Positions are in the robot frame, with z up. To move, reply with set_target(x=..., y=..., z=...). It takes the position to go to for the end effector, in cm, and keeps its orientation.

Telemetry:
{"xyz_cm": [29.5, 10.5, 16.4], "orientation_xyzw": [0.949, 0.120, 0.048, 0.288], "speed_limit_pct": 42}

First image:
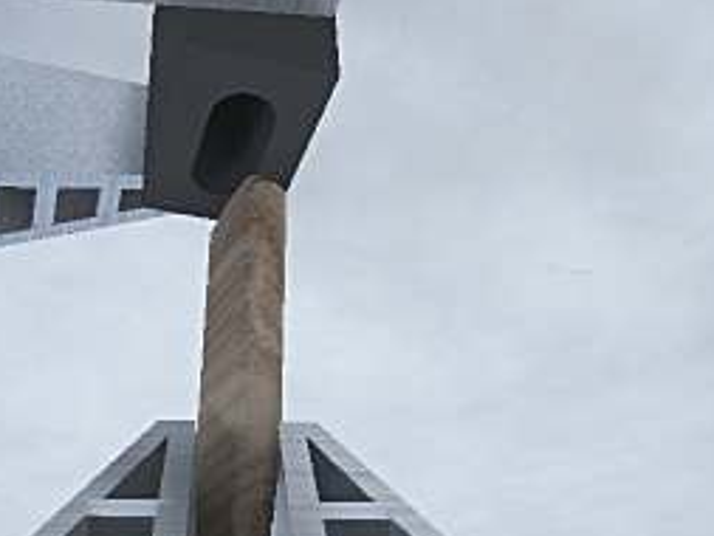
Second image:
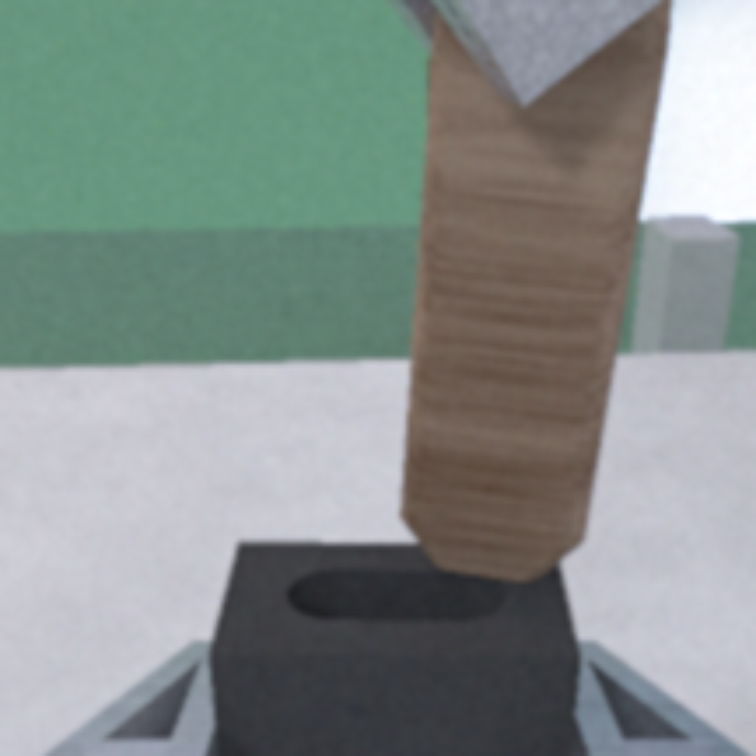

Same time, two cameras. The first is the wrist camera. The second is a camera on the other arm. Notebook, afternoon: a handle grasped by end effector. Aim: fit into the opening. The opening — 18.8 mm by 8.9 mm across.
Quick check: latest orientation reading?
[0.949, 0.120, 0.048, 0.288]
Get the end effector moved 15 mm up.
set_target(x=29.5, y=10.5, z=17.9)
